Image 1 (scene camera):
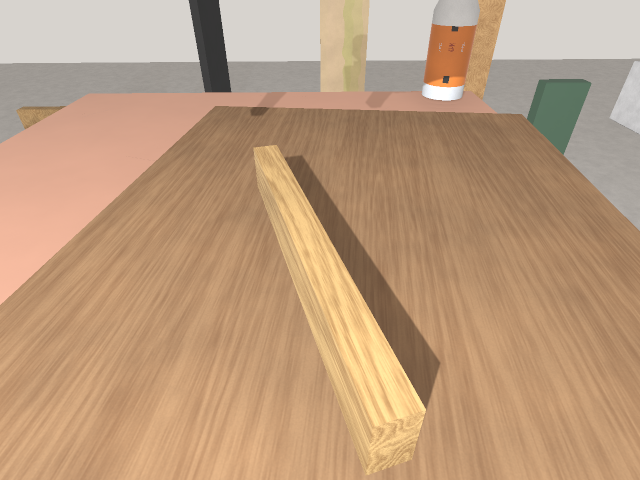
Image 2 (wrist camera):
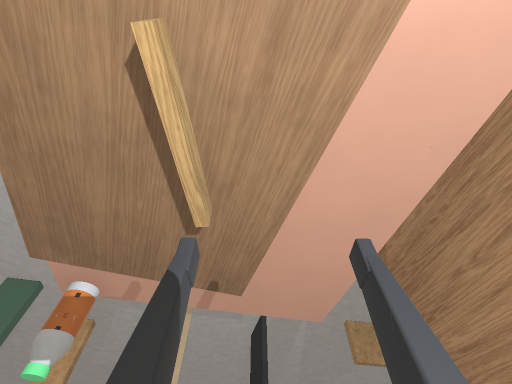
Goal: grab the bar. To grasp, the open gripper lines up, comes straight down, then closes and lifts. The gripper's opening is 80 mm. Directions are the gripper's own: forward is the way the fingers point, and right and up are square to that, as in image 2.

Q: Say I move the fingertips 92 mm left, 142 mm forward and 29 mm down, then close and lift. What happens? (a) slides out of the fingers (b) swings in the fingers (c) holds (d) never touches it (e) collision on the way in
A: c

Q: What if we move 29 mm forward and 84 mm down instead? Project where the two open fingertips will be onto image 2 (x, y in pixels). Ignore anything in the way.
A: [219, 286] and [316, 286]

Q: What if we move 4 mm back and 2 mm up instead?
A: [196, 250] and [355, 251]
